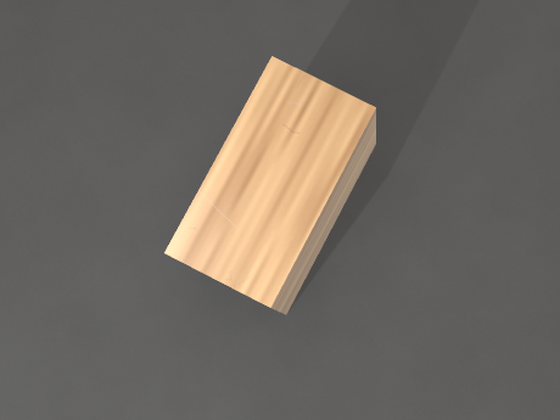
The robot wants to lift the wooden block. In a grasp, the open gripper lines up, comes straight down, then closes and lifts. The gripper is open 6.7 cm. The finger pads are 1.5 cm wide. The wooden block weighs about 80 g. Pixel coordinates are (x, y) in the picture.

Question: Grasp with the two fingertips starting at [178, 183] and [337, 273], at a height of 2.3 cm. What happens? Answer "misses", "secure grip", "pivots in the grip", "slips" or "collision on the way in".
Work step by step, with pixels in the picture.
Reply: Way in: clear.
The fingers overlap it by 2.1 cm from their tips.
Width at the pads: 4.0 cm
Once gripped, the pads press on it head-on.
Weight: about 80 g
Center of mass: [279, 193], 1.5 cm horizontally from the middle of where it's gripped
The pads can hold that.
Answer: secure grip
